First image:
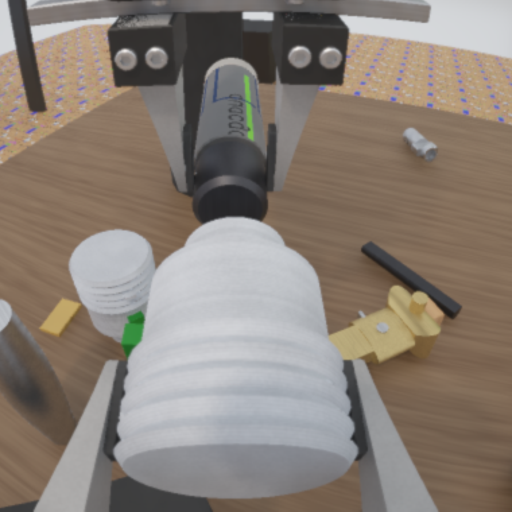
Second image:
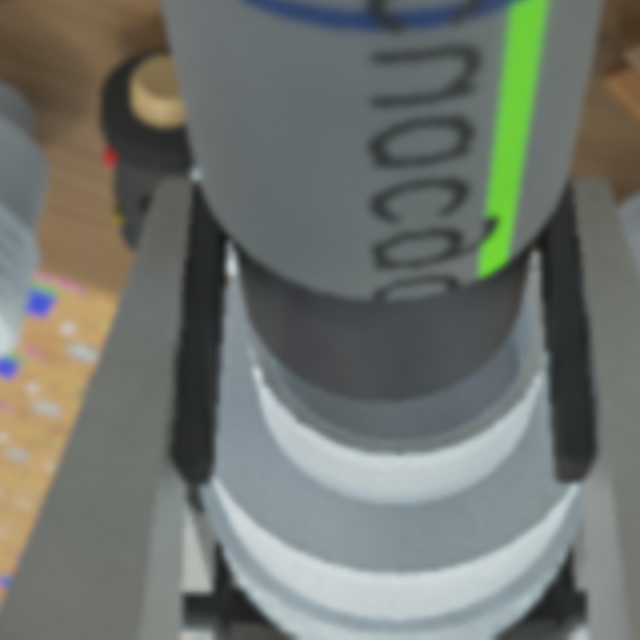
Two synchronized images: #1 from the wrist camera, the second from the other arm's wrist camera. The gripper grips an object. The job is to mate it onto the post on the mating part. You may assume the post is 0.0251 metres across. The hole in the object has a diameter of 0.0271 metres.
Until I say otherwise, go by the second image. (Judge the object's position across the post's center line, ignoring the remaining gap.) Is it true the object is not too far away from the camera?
No
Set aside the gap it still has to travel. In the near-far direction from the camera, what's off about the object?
It's too far from the camera.
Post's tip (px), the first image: [230, 210]
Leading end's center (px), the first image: [235, 255]
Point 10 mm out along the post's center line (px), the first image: [229, 231]
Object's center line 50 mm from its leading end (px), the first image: [235, 409]
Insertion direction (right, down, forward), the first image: [0.00, -0.61, 0.79]
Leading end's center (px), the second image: [398, 319]
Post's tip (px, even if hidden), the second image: [383, 283]
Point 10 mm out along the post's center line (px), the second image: [383, 328]
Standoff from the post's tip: 16.3 mm
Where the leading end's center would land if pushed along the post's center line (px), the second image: [400, 245]
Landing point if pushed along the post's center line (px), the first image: [234, 219]
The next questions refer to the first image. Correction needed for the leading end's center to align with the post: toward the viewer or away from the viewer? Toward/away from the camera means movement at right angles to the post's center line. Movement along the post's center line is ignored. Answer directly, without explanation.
Toward
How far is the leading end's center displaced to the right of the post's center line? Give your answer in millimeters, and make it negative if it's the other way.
1.6
